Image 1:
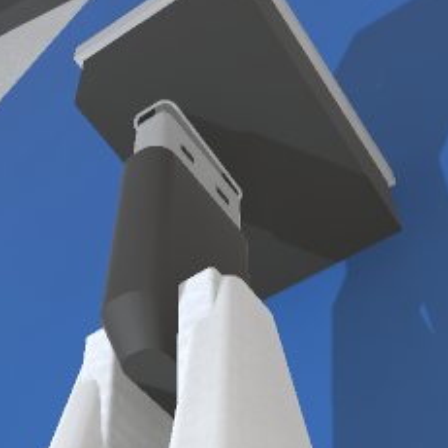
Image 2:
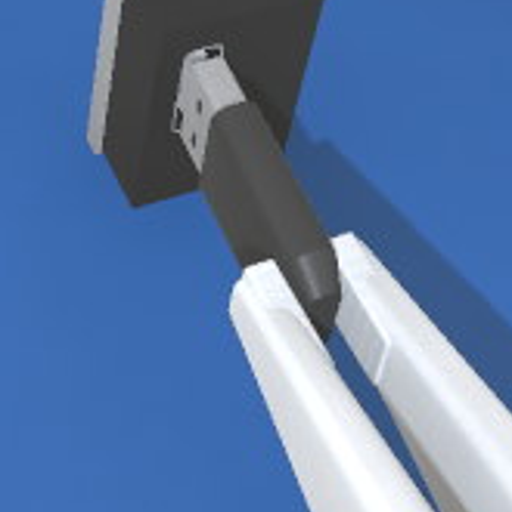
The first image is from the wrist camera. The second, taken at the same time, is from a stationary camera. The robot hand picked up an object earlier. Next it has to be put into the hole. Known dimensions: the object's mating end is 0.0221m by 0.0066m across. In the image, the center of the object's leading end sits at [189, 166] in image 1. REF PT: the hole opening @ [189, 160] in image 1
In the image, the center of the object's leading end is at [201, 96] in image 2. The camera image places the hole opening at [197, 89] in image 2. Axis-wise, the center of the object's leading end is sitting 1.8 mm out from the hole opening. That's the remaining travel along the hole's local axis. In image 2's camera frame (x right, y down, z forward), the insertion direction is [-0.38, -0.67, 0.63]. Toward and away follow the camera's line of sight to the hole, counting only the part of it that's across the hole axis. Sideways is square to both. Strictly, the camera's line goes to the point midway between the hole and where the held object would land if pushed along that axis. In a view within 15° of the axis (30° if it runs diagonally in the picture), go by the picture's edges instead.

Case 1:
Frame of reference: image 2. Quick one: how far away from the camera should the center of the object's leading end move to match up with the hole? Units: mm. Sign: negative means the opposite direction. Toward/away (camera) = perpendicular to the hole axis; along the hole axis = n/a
-0.1

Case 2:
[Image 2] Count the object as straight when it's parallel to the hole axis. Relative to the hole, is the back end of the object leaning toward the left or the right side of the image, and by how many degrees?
Toward the left side, 2 degrees

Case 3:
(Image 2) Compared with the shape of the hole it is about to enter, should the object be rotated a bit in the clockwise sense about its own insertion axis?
Yes

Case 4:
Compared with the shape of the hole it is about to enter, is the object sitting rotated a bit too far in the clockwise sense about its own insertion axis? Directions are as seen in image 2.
No
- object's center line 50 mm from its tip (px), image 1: [177, 393]
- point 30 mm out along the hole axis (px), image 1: [188, 272]
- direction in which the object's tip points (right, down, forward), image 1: [0.02, -0.65, 0.76]
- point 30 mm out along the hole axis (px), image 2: [269, 215]
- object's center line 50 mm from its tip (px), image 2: [318, 321]
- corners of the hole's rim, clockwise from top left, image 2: [187, 54], [222, 45], [206, 122], [173, 131]
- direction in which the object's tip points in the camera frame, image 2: [-0.35, -0.69, 0.64]
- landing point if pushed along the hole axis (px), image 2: [197, 89]
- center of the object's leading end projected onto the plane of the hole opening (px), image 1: [189, 160]

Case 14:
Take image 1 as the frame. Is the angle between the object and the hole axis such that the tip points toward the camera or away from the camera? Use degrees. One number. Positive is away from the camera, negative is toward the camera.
-2

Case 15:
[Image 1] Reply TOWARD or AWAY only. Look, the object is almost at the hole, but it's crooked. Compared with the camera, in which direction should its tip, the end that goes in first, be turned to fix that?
AWAY
